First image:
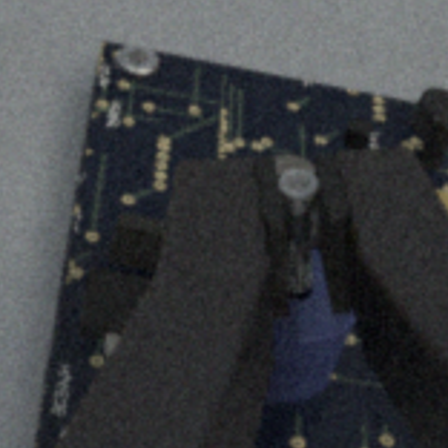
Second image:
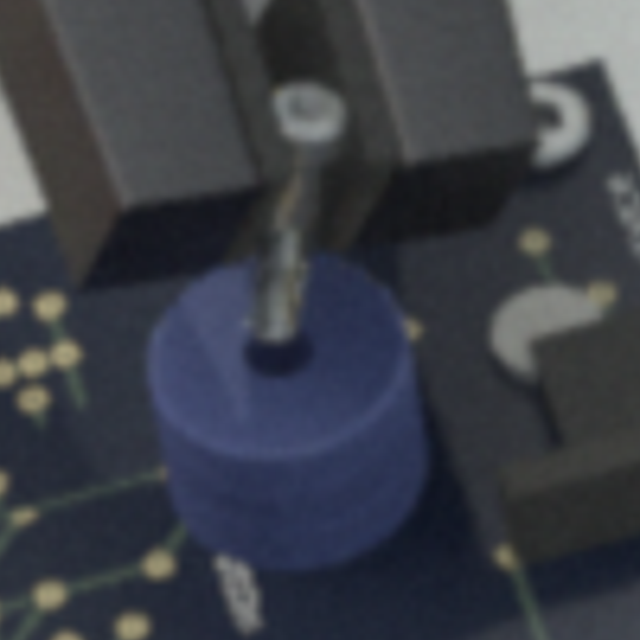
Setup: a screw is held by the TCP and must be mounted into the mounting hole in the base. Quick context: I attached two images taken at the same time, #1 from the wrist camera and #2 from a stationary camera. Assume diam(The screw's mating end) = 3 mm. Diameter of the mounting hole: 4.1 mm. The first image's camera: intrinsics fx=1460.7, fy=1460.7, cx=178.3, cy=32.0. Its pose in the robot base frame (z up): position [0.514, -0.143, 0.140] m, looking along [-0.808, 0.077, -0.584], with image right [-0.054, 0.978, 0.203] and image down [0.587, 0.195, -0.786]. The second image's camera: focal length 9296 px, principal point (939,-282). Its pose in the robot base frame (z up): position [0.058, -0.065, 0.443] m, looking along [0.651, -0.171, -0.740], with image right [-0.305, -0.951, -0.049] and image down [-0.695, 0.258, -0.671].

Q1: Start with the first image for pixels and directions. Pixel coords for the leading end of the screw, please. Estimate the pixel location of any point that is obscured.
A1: (299,282)
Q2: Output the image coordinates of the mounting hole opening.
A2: (295,287)
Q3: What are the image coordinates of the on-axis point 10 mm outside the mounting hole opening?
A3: (317,225)
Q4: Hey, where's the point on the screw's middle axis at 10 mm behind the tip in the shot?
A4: (298,224)
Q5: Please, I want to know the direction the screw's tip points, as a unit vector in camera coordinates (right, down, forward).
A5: [0.06, 0.75, 0.66]
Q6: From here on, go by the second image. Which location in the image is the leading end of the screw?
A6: (271,324)
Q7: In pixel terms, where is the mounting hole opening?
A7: (278,350)
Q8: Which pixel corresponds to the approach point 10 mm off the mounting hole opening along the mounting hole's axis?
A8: (260,242)
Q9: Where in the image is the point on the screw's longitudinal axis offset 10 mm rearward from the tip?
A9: (293,195)
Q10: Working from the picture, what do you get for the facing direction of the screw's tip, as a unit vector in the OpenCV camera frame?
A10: [-0.17, 0.78, 0.61]
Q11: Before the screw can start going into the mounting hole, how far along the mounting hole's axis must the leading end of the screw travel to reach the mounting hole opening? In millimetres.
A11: 1.6 mm
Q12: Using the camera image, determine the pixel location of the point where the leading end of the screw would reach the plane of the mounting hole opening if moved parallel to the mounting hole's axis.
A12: (274,341)
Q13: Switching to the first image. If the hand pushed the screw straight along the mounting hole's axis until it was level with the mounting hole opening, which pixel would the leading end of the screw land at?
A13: (295,292)
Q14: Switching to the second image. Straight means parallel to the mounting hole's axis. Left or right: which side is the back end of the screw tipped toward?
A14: Right
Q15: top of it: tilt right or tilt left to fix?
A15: left
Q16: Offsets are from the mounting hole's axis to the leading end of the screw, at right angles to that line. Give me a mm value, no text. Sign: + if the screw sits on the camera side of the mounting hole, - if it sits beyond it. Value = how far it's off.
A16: -0.7
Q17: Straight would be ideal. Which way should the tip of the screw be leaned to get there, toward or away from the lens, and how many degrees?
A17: Away from the lens, 8°
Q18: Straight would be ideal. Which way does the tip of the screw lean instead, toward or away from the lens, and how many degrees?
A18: Toward the lens, 8°
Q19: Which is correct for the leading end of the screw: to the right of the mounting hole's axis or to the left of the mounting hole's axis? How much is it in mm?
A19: 0.2 mm left
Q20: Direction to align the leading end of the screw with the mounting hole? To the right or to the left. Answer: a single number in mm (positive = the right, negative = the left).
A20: +0.2
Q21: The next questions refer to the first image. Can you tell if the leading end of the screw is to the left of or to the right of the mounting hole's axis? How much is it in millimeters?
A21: 0.2 mm right
